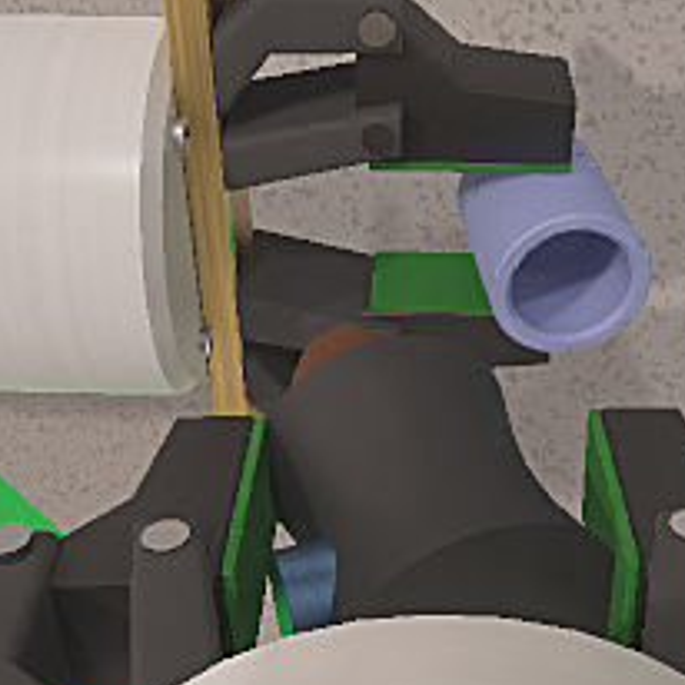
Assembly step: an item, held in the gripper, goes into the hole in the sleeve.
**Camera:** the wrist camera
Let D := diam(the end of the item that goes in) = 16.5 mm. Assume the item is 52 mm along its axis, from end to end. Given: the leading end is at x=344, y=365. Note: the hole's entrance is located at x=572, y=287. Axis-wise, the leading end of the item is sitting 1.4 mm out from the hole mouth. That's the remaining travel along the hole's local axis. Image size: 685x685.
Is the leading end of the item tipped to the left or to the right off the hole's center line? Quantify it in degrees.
11 degrees left
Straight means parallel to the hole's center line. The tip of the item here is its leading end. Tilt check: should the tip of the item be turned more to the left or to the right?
right
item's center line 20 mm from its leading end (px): x=389, y=455
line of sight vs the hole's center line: 37 degrees
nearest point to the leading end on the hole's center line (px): x=575, y=293
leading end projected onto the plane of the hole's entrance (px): x=343, y=359
